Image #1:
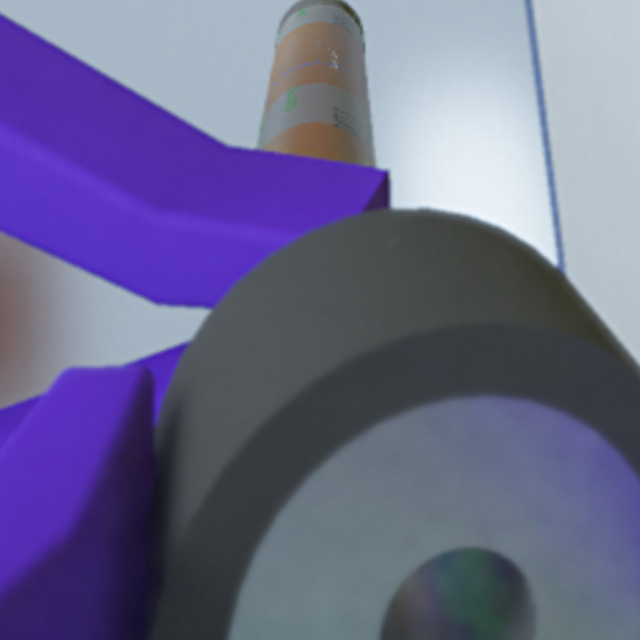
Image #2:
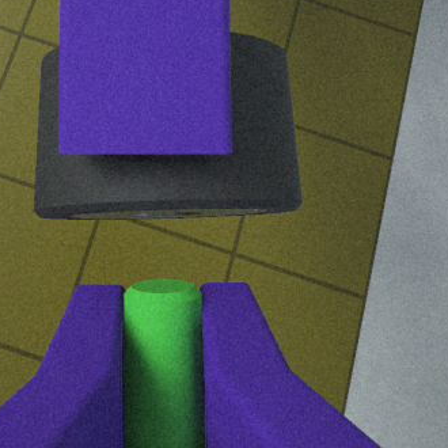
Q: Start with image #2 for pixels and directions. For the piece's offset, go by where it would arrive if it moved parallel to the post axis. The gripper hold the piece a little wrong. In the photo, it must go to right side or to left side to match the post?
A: Left side

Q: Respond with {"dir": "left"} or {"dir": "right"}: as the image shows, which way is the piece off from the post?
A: {"dir": "right"}

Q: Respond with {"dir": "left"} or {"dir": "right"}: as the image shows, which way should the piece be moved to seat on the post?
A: {"dir": "left"}

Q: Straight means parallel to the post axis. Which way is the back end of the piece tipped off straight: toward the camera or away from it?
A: The back end is tipped away from the camera.

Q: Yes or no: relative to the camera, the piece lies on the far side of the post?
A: Yes

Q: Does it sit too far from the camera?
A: Yes.
